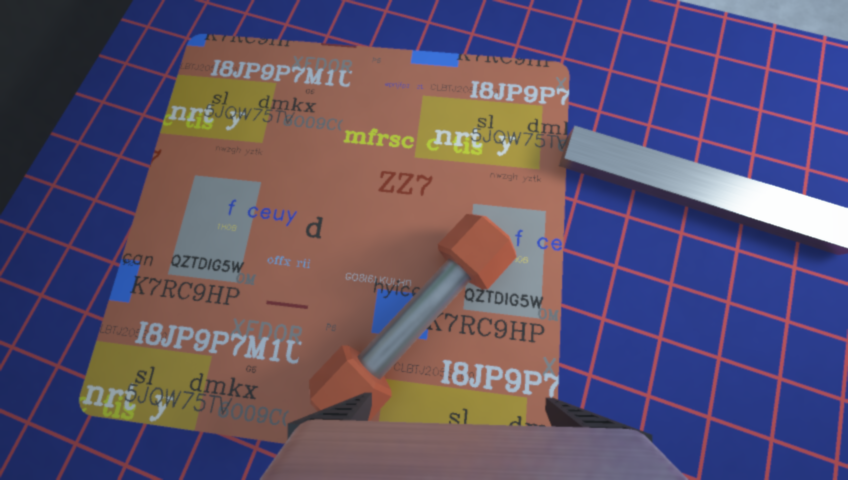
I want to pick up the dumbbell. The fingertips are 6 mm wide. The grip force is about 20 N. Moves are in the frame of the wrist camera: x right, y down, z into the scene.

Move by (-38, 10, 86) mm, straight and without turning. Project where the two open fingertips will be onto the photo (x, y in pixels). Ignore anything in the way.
(334, 360) and (447, 362)

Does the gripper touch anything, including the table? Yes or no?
No

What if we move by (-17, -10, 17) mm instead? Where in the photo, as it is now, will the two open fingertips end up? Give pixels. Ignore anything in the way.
(343, 364) and (500, 367)

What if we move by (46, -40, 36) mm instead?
(464, 298) and (608, 301)

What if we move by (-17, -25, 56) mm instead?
(356, 317) and (485, 320)

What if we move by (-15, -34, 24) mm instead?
(349, 313) and (500, 316)

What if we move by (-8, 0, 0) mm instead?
(354, 399) and (527, 403)

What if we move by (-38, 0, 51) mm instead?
(319, 362) and (451, 365)

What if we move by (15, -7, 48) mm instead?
(409, 351) and (544, 354)
